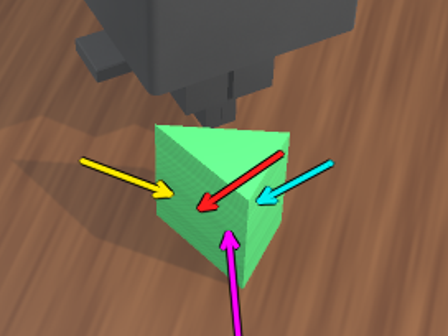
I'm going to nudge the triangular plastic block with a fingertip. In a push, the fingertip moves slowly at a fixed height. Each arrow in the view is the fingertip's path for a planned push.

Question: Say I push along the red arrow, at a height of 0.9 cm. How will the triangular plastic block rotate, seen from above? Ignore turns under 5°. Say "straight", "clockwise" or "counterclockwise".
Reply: counterclockwise
